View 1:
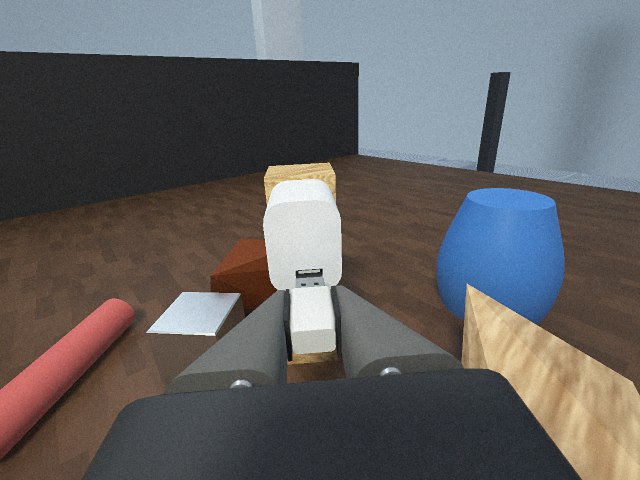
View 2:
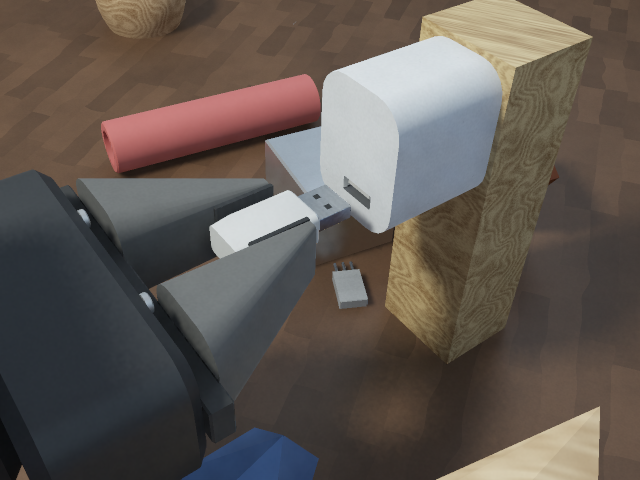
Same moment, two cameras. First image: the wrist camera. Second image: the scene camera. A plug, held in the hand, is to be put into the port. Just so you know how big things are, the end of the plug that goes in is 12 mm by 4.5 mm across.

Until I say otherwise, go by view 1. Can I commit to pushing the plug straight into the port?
Yes. It's lined up and straight, so slide it straight in.
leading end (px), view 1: (309, 281)
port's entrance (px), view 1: (309, 274)
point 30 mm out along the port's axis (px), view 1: (312, 315)
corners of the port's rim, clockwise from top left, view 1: (295, 270), (322, 268), (323, 277), (296, 279)
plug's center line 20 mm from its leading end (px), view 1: (311, 309)
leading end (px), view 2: (338, 200)
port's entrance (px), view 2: (356, 192)
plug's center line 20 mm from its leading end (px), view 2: (279, 226)
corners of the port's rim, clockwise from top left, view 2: (343, 175), (370, 197), (369, 210), (343, 188)
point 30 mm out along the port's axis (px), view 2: (269, 231)
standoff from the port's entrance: 6.7 mm
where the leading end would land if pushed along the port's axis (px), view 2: (356, 192)
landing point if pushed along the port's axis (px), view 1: (309, 274)
